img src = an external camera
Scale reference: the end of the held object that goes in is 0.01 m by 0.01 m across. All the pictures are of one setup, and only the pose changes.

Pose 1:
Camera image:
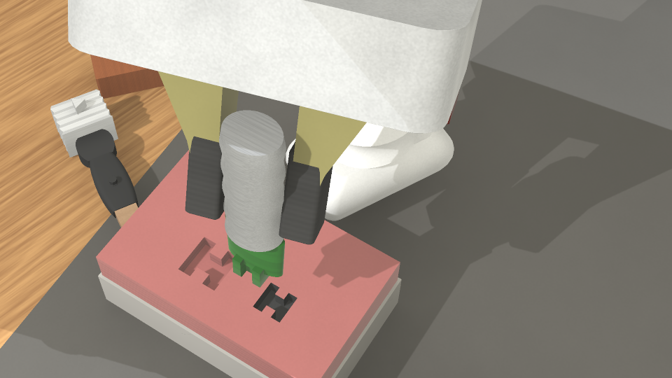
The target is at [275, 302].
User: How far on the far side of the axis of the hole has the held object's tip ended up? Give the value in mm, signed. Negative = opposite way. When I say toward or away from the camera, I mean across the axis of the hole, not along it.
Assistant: -1
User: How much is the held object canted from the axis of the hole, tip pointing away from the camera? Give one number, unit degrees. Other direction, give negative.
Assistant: -3
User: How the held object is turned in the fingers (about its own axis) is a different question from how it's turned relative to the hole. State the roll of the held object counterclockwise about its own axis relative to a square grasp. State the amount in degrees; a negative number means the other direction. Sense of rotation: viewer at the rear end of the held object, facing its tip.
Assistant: -16
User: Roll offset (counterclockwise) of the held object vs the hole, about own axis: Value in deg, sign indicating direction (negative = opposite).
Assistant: 0
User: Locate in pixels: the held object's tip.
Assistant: [255, 269]
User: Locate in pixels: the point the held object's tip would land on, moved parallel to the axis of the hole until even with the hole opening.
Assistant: [259, 306]

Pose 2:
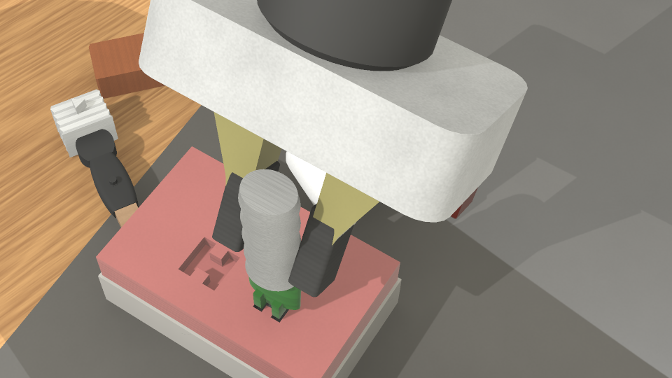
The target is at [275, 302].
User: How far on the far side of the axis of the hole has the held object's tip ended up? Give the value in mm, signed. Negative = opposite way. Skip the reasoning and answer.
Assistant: 0
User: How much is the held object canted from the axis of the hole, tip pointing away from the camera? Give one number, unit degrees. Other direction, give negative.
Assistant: 0
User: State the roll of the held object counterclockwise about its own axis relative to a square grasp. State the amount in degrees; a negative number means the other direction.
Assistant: 0
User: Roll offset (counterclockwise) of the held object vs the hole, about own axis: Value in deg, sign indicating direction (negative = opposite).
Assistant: 0
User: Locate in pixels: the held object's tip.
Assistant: [275, 300]
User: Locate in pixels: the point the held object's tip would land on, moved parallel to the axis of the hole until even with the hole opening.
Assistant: [275, 302]

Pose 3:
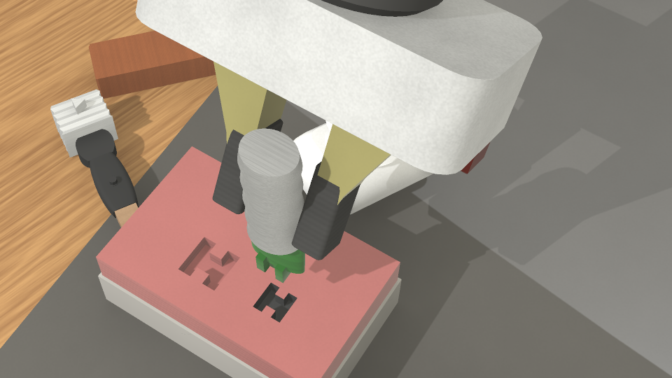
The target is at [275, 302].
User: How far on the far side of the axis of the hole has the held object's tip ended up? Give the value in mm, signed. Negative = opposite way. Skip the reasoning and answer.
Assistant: 5
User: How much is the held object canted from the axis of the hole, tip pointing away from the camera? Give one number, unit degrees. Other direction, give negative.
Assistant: 2
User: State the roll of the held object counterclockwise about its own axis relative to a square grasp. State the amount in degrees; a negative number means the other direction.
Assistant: 0
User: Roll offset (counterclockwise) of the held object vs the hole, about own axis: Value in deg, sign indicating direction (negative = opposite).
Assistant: 0
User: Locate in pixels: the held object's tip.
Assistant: [278, 264]
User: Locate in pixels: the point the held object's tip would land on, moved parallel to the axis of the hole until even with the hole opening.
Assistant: [280, 289]

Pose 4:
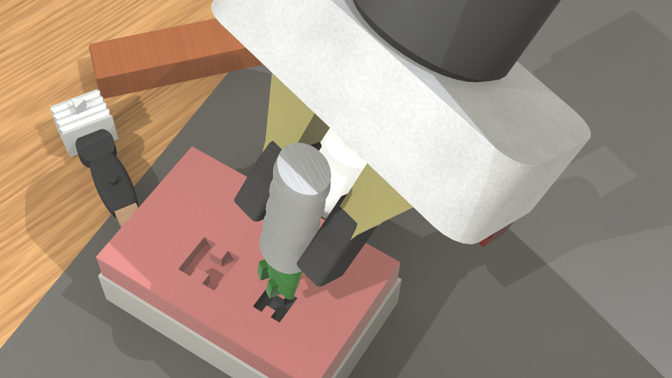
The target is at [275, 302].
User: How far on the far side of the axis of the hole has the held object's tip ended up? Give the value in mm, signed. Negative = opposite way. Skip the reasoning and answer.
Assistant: 2
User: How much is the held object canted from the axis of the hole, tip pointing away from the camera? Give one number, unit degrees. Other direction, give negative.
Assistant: 1
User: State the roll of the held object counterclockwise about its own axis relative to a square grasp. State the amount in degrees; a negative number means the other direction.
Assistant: -18
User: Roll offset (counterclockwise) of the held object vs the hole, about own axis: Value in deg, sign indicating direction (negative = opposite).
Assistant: -32
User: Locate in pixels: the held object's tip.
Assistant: [277, 281]
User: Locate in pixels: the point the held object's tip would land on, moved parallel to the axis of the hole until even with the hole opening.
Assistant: [278, 298]

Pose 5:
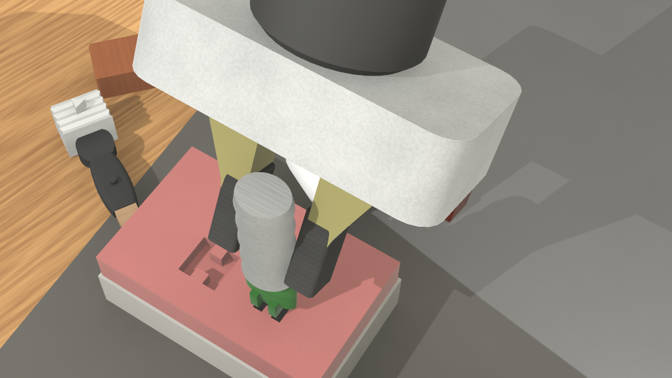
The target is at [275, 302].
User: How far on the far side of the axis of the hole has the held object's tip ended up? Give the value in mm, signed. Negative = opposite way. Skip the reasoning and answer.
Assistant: 1
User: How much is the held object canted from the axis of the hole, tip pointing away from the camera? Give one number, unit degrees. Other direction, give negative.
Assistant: 1
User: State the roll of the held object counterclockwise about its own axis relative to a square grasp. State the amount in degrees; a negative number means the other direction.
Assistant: 0
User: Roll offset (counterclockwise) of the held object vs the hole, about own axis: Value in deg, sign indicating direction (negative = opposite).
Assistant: 0
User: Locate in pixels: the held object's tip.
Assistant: [271, 299]
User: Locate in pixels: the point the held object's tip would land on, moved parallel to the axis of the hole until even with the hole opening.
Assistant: [271, 300]

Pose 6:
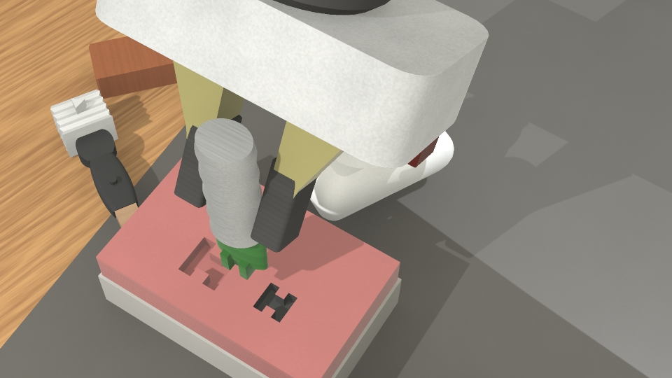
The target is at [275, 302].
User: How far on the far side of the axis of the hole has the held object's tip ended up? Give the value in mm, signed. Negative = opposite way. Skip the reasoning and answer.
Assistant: 10
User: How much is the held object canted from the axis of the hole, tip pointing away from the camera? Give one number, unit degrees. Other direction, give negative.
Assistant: -1
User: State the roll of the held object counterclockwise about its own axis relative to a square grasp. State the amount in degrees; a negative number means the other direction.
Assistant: 0
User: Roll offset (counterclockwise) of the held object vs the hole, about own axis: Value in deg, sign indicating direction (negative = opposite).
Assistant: 0
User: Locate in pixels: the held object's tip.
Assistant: [243, 262]
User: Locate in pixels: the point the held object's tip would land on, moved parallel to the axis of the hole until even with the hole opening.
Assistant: [245, 278]

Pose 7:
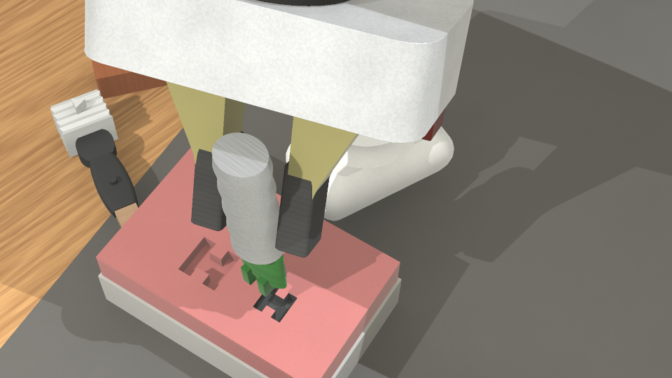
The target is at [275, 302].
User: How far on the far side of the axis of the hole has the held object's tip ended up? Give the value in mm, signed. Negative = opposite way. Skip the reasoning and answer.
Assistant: 4
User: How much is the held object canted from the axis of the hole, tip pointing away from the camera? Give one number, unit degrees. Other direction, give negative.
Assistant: -3
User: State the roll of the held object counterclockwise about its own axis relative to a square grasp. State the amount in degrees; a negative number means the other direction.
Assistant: -20
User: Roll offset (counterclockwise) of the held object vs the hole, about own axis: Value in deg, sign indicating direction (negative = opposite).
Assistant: -9
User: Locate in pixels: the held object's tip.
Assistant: [265, 278]
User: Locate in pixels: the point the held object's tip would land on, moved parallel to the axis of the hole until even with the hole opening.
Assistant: [266, 292]
